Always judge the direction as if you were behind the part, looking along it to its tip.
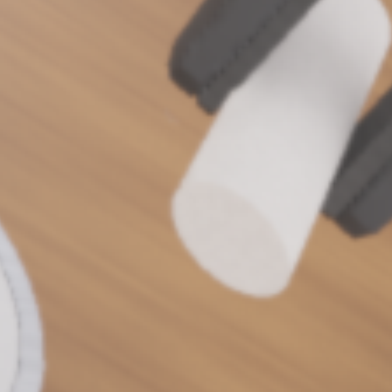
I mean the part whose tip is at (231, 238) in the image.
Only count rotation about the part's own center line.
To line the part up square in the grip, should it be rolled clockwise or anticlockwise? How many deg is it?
Clockwise, 4 degrees
